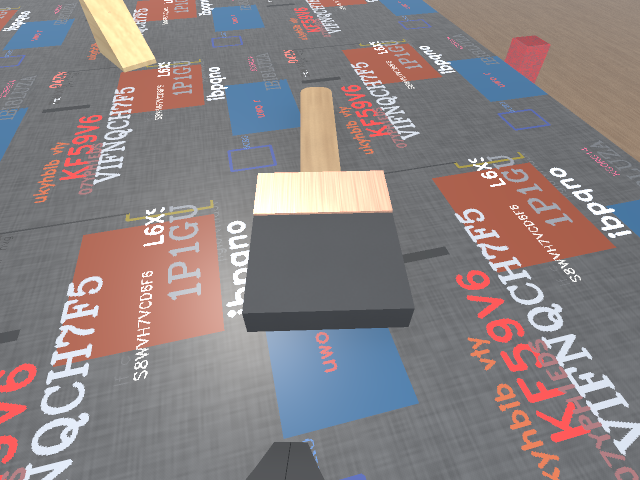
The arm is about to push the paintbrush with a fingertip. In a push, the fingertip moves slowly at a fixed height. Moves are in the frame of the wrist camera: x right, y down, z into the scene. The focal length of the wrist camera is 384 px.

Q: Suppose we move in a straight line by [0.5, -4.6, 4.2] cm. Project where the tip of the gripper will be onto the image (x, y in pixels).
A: [313, 265]

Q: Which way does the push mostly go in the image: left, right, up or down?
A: up

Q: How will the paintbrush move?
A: It slides along with almost no turn.

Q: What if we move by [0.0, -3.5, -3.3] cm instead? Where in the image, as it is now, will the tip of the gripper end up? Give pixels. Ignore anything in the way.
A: [277, 357]
